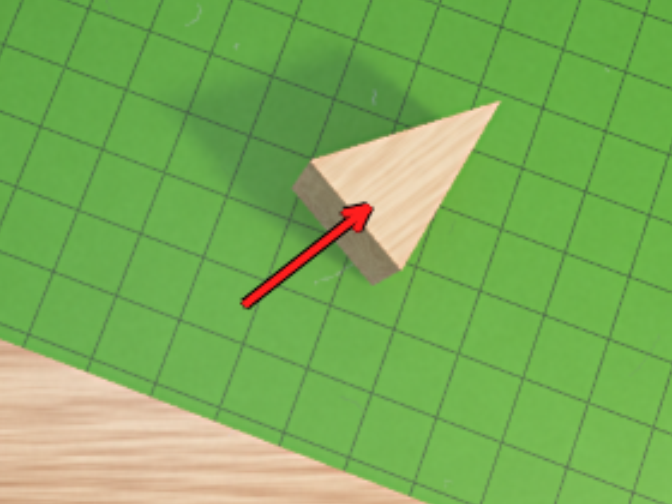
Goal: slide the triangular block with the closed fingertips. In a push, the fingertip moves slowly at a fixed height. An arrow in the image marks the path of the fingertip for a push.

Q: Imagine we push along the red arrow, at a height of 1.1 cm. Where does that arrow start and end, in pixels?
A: From [246, 303] to [366, 208]

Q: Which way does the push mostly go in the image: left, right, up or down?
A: right

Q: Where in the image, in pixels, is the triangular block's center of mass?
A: [389, 190]

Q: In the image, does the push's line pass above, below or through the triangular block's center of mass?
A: Through it

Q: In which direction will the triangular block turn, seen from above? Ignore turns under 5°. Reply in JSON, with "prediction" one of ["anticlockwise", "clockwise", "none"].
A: {"prediction": "none"}
